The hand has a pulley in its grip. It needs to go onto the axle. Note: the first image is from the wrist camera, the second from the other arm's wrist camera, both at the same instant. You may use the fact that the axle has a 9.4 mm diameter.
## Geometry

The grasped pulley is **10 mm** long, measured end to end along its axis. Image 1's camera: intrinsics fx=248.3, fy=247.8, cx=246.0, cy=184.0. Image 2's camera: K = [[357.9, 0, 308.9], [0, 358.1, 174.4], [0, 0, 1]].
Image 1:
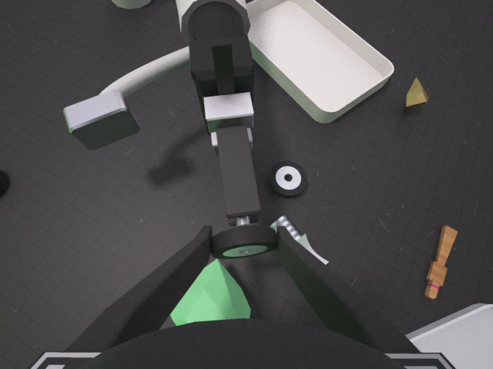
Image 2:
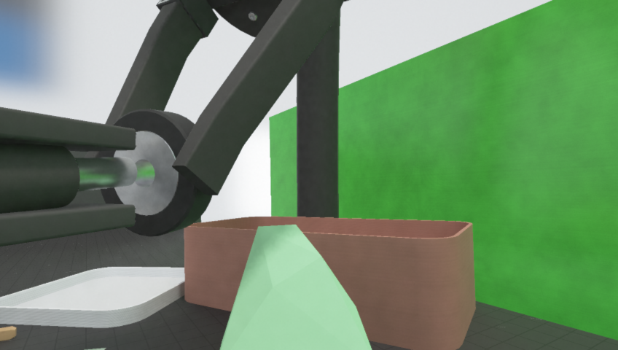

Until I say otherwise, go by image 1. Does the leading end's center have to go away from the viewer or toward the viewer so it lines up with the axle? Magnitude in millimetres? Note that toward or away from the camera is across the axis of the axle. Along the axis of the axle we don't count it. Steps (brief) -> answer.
Image 1: leading end at (243, 235), axle at (243, 226)
Image 2: leading end at (143, 173), axle at (125, 171)
Let g be the gap along the axis, d the offset away from image 1's camera, and s the offset to the right in image 1
s ≈ -1.2 mm
In image 1 it looks 6.0 mm out along the axis: 0.96 g + 0.29 d = 6.0
In image 2 it looks 1.1 mm across the axis (down is positive): 1.0 d - 0.07 s = 1.1
Solving: g = 5.9 mm, d = 1.0 mm
Answer: 1.0 mm toward

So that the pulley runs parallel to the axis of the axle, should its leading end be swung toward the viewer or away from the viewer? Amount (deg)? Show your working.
If it were straight, the pulley would be seen about 75° from end-on
It's seen about 75° from end-on
Its back end leans 75 - 75 = 0°
Answer: 0 degrees
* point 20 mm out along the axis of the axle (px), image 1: (248, 256)
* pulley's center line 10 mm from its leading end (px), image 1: (245, 251)
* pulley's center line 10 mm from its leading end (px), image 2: (164, 171)
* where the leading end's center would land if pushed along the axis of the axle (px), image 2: (129, 174)
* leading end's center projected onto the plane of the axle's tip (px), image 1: (242, 227)

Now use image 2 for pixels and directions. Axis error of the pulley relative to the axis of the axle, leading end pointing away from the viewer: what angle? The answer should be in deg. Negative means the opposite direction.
0
